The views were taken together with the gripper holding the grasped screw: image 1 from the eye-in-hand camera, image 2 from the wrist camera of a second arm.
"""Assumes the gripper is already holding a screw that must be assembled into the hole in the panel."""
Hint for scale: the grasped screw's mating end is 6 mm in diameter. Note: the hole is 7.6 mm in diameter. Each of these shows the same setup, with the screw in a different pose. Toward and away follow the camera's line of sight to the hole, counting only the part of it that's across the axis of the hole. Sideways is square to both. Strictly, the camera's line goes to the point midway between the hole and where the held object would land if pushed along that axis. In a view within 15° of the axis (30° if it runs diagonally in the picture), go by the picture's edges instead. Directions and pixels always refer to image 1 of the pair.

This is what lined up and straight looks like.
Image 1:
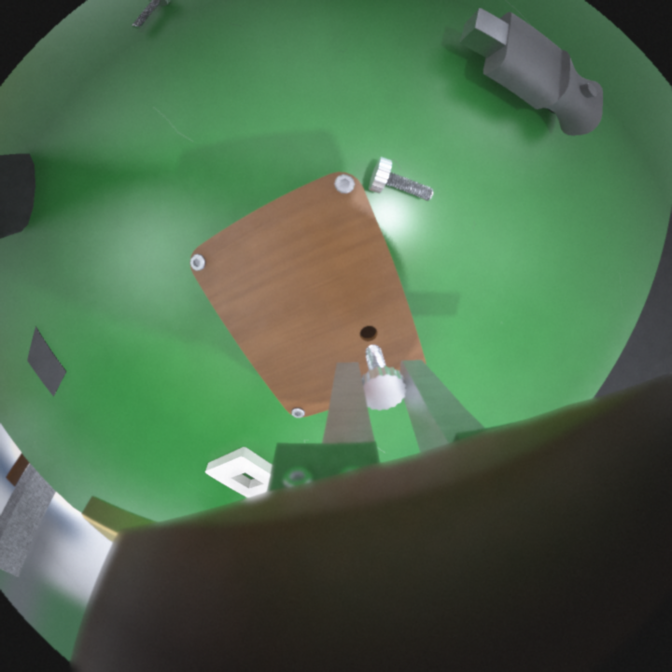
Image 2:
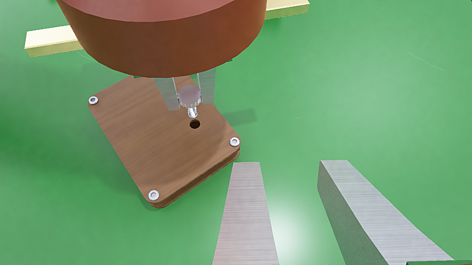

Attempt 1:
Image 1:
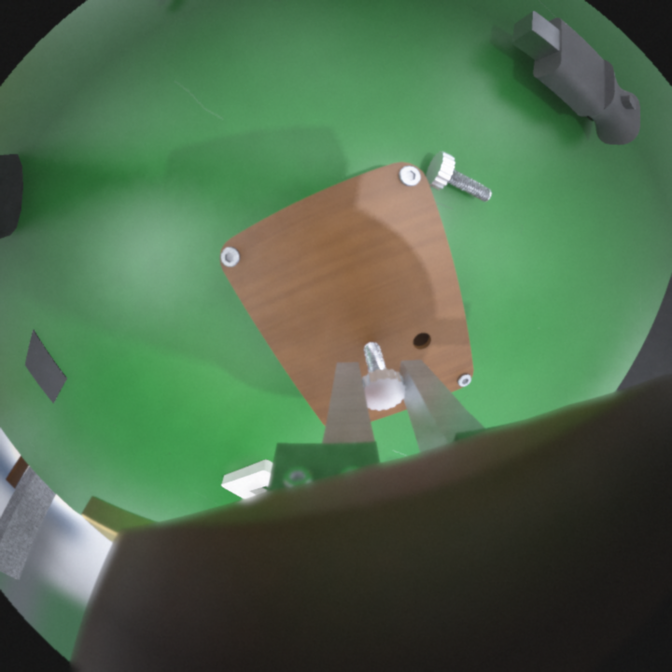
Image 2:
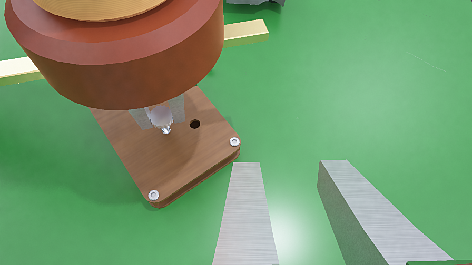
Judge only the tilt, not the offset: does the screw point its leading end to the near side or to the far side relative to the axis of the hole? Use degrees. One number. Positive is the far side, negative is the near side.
-5
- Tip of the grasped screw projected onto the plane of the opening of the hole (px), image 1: (370, 345)

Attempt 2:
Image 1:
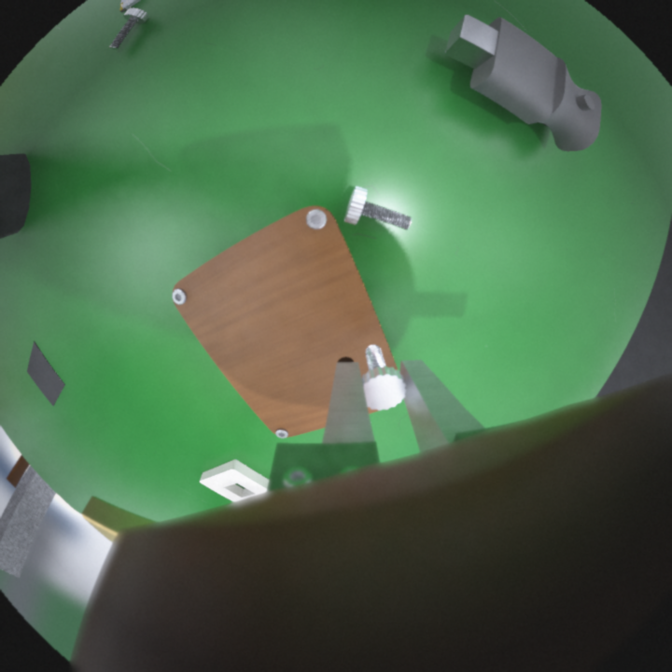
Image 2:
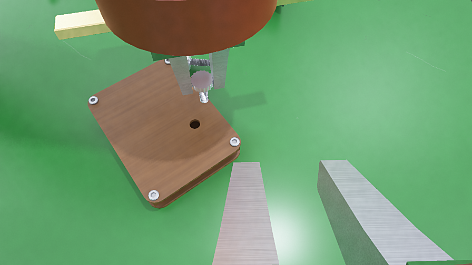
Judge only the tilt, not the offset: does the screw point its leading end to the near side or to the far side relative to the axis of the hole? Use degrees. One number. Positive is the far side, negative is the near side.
0
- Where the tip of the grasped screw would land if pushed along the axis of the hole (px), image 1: (369, 338)

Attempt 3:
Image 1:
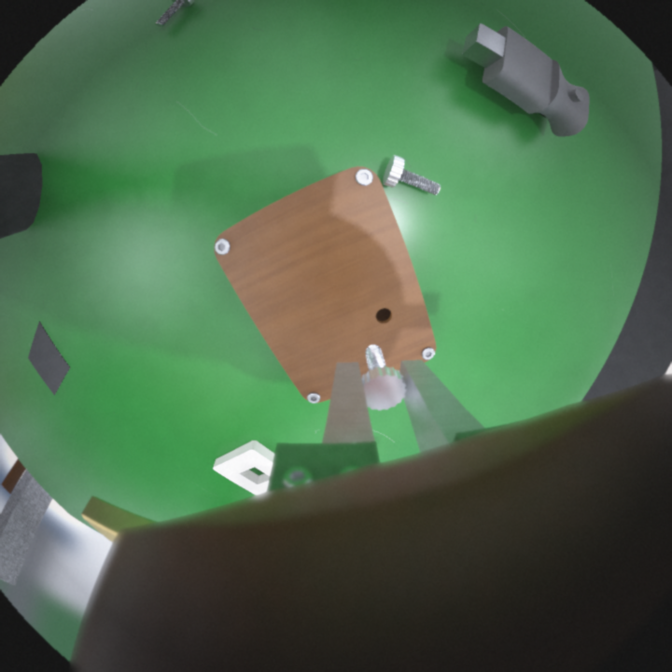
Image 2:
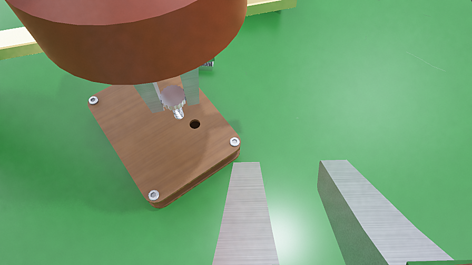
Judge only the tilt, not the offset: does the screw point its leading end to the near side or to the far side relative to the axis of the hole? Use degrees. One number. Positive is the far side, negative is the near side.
-1
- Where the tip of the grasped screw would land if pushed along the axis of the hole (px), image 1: (364, 325)

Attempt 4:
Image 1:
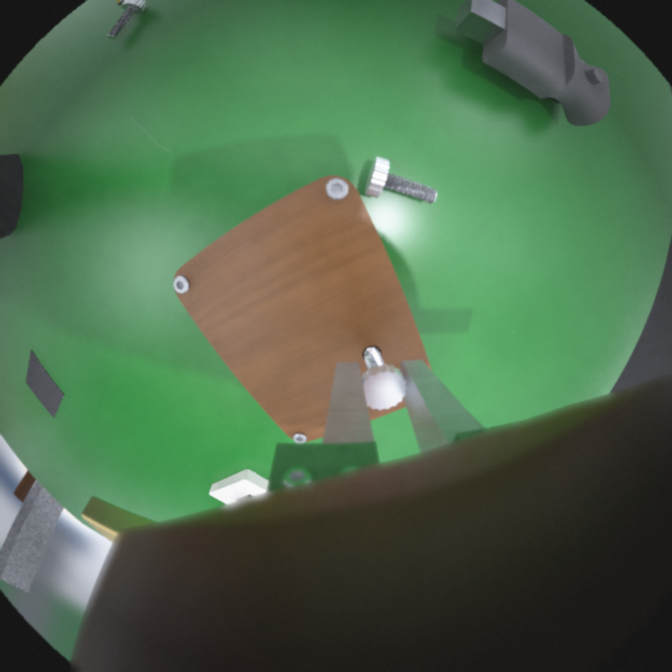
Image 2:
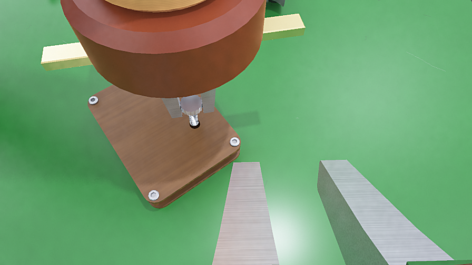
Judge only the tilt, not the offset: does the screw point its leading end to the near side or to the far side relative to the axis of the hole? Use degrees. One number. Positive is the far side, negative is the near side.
3
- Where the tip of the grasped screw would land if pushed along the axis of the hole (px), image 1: (371, 352)

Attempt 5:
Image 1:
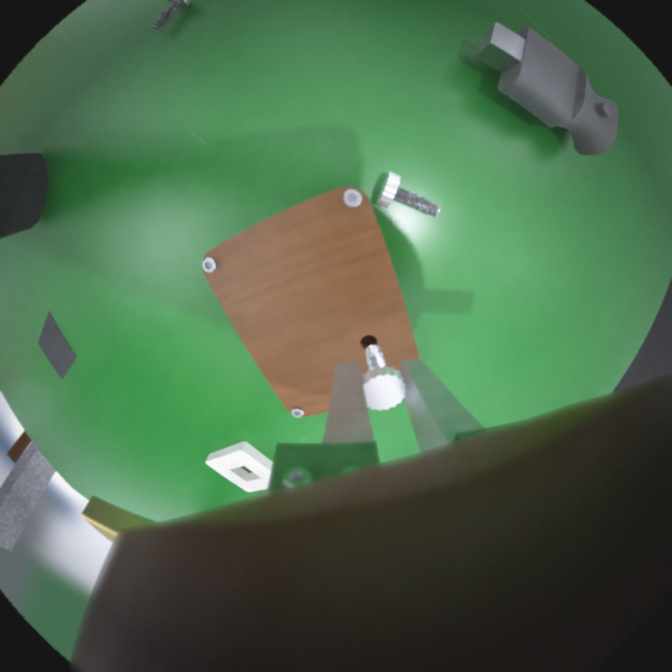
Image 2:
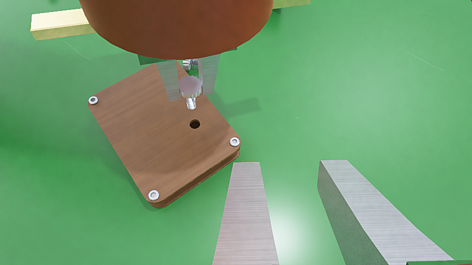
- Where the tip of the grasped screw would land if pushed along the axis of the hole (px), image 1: (370, 331)
